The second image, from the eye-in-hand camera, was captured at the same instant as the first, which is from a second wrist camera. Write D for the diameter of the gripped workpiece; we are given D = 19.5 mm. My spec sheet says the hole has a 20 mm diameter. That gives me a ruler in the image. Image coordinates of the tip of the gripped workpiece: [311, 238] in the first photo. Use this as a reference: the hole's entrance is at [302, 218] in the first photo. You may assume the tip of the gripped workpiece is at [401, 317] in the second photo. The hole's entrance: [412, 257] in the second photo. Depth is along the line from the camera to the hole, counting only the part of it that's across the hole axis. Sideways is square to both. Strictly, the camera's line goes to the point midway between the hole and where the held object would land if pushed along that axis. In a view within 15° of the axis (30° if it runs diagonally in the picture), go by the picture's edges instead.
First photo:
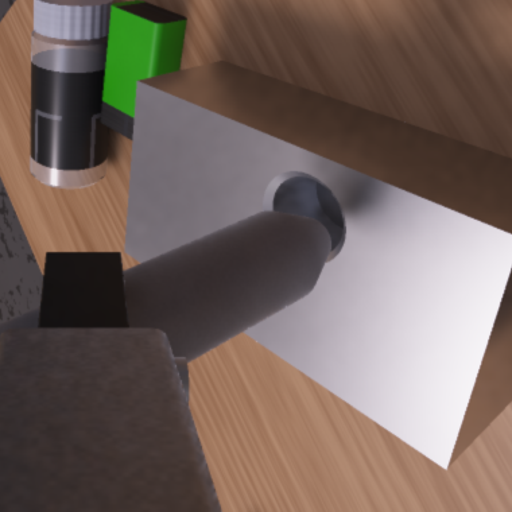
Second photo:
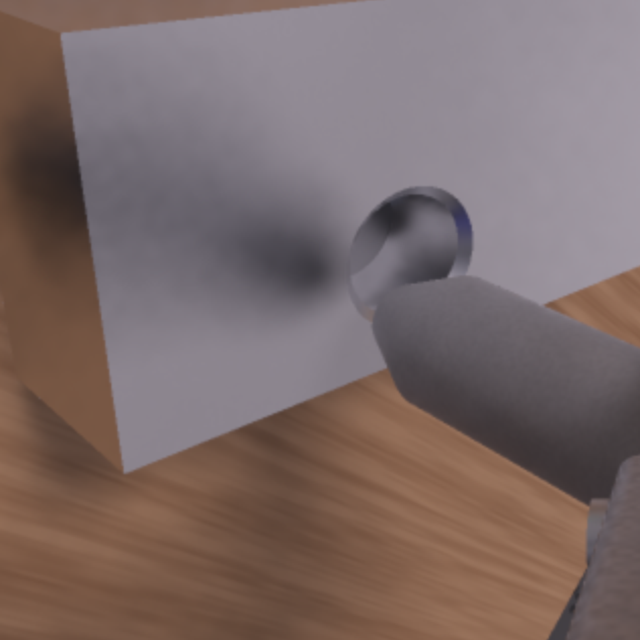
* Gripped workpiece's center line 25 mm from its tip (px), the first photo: [237, 275]
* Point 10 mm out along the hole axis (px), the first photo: [276, 230]
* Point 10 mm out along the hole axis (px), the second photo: [451, 275]
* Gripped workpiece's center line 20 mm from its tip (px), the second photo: [489, 361]
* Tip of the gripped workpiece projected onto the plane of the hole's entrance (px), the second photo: [358, 294]
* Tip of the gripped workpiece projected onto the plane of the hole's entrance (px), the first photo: [340, 223]
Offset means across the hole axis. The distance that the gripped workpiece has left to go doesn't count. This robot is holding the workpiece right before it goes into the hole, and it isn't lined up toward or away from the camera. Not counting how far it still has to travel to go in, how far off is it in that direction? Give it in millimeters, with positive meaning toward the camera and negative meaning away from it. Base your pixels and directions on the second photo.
+5.7 mm
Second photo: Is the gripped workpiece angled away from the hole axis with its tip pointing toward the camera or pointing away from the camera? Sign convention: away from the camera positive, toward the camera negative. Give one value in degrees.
-1
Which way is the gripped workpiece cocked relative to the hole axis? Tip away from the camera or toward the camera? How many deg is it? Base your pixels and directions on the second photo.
1° toward
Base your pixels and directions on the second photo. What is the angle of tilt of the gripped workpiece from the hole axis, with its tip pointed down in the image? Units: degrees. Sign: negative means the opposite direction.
0
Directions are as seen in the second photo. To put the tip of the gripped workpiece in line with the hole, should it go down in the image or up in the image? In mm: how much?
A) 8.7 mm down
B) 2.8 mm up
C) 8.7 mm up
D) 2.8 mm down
C
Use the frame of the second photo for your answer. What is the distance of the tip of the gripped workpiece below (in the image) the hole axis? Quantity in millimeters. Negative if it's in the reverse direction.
8.7
